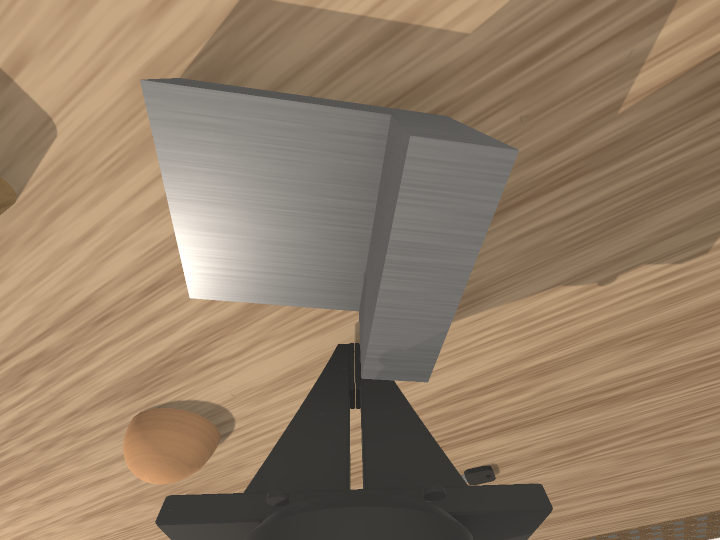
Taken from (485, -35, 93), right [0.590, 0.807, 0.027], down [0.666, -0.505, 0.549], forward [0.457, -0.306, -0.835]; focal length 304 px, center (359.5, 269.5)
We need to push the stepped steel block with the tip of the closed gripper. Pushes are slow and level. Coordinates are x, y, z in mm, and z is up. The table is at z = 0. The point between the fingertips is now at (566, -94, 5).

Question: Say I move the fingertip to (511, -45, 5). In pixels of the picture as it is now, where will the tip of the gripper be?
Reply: (378, 179)

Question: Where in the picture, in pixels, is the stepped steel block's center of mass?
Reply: (334, 223)

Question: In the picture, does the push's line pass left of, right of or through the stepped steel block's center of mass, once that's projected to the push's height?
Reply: Right of it

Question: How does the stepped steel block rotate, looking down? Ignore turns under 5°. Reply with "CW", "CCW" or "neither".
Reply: CCW

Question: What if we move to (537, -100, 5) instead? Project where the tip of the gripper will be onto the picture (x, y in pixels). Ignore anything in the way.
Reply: (297, 317)
